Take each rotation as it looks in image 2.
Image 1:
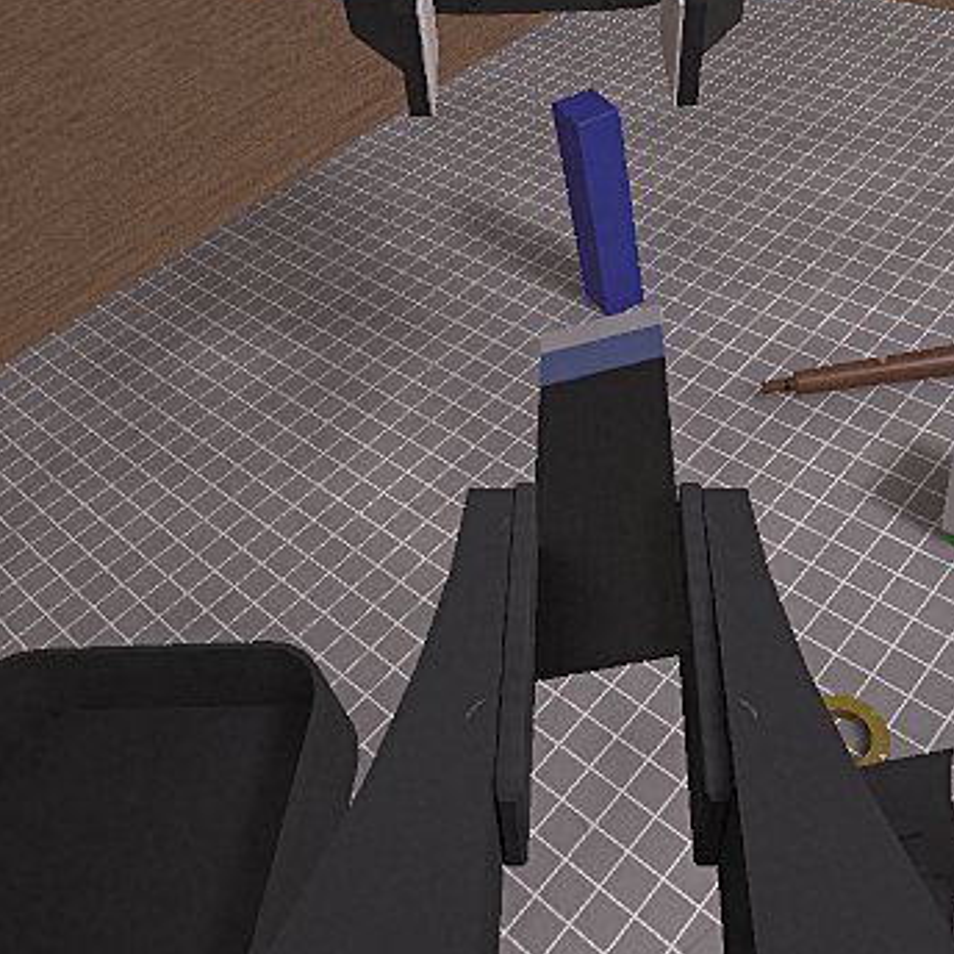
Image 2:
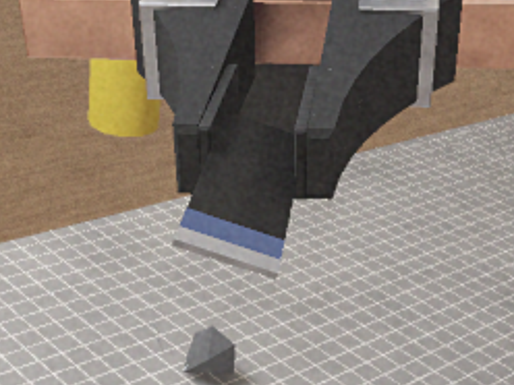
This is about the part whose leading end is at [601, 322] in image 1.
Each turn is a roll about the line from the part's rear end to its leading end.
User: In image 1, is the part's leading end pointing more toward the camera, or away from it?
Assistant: Away
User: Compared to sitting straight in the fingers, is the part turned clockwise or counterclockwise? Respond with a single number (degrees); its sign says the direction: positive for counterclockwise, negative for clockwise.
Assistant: -18.2
